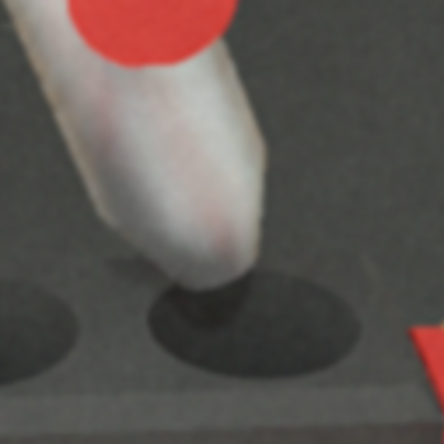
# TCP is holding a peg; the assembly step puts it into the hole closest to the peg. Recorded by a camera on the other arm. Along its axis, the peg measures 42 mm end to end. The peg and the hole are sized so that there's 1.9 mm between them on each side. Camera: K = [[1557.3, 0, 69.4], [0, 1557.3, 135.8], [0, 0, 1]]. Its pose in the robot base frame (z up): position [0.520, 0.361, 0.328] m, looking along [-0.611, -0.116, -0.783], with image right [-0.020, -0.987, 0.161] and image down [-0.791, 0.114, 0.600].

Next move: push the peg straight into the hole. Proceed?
No. Tilt the peg's tail end 22° to the right, pivoting on its tip. Move the peg 3.8 mm to the right and 3.6 mm nearer to the camera. Then guide it straight in.
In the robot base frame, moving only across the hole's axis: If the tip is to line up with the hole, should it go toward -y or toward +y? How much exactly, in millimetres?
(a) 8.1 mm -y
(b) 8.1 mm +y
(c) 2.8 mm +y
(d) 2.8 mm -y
d
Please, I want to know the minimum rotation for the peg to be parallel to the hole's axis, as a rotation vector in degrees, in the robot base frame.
[-5, -5, -21]
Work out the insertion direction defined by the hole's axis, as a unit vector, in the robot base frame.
[-0.97, 0.05, 0.23]
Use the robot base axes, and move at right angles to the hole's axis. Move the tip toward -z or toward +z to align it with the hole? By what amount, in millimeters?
+z, 4.4 mm
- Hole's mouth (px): (253, 321)
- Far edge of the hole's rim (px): (254, 269)
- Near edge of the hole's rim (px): (252, 379)
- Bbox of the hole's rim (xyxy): [147, 269, 360, 379]
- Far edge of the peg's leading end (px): (218, 245)
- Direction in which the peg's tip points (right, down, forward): [0.38, 0.86, 0.35]
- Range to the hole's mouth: 15.8 cm
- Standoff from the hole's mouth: 4.2 mm
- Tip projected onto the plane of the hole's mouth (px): (215, 301)
